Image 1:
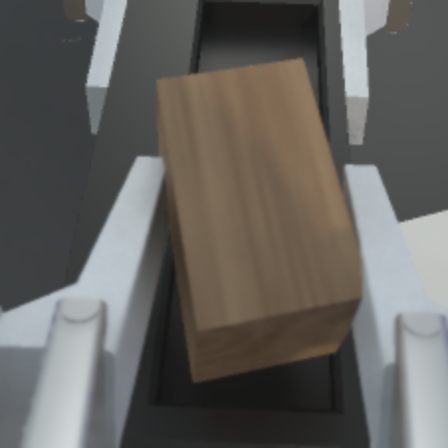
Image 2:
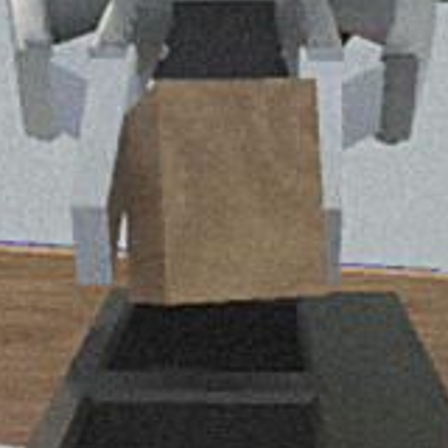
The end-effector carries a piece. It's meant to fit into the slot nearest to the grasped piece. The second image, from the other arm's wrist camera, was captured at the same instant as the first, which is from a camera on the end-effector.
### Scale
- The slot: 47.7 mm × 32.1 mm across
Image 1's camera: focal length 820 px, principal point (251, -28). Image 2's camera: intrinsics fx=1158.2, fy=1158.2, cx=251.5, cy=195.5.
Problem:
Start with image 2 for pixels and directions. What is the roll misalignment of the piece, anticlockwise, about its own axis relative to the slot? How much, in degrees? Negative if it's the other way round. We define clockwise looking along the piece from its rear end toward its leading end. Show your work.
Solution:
Across its leading end, its midline runs from (146, 302) to (292, 294)
Matched to the slot, that would run from (145, 302) to (295, 294)
So it's rolled about 15° anticlockwise
Answer: 15
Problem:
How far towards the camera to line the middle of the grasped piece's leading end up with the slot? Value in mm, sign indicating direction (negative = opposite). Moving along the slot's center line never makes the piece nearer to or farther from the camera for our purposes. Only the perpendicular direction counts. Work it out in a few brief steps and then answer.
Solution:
Image 2: leading end at (220, 298), slot at (210, 329)
Image 1: leading end at (242, 252), slot at (250, 277)
Let g be the gap along the axis, d the offset away from image 2's camera, and s the offset to the right in image 2
s ≈ 1.7 mm
In image 2 it looks 5.4 mm out along the axis: 0.96 g + 0.26 d = 5.4
In image 1 it looks 4.5 mm out along the axis: 0.5 g - 0.87 d - 0.03 s = 4.5
Solving: g = 6.1 mm, d = -1.7 mm
Answer: -1.7
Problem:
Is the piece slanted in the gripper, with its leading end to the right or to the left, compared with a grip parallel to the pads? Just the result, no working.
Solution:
right
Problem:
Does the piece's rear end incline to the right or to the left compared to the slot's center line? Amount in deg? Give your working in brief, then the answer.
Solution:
Leading end at (220, 298)
30 mm back along its center line: (212, 129)
If it were straight, that would be at (221, 129)
The difference has a component of 9.6 px to the left
At about 5.71 px/mm, that's 9.6 / 5.71 = 1.7 mm
Its rear end leans asin(1.7 / 30) = 3° that way, so its leading end points to the right
Answer: 3° left
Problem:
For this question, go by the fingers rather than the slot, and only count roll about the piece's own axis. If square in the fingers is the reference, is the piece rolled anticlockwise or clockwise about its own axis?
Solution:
anticlockwise
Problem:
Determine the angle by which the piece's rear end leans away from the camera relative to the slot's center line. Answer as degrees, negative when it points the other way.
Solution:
13
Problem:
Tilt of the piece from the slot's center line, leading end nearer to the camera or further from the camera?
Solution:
nearer
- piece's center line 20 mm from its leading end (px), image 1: (249, 214)
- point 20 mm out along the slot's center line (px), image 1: (252, 219)
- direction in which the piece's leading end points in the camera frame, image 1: [-0.07, 0.61, 0.79]
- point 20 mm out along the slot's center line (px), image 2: (211, 218)
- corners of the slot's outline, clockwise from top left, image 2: (134, 296), (296, 298), (306, 370), (103, 368)
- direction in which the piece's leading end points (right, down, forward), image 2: [0.05, 1.00, -0.07]
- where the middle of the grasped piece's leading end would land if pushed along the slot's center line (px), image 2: (220, 331)
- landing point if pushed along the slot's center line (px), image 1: (241, 269)
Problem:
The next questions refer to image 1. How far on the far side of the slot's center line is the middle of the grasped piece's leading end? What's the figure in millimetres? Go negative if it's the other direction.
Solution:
1.7
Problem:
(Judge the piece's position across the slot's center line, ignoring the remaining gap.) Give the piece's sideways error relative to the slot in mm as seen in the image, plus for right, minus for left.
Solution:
-1.8 mm
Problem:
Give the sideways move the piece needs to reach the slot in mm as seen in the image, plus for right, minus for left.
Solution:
+1.8 mm
